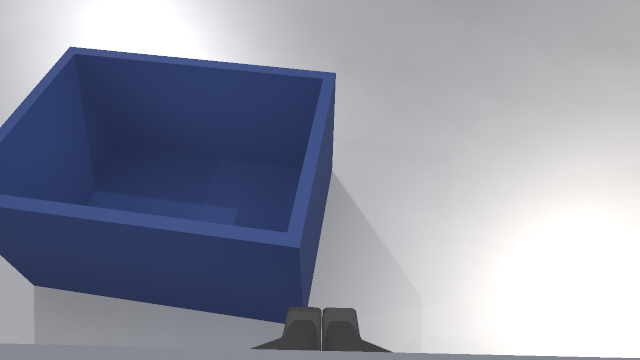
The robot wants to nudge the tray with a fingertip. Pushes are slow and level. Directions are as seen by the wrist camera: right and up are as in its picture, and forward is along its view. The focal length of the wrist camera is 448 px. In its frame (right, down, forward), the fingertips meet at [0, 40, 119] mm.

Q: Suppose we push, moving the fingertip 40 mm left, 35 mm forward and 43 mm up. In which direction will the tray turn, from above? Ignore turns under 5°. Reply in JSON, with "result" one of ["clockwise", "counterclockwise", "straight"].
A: {"result": "counterclockwise"}

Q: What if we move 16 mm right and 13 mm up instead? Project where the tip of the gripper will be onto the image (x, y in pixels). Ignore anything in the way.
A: [381, 282]

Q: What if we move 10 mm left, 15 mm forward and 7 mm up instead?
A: [286, 288]

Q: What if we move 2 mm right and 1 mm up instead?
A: [328, 325]

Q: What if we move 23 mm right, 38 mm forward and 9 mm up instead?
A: [386, 268]

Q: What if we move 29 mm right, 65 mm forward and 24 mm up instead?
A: [391, 219]

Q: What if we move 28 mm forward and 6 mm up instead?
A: [321, 281]
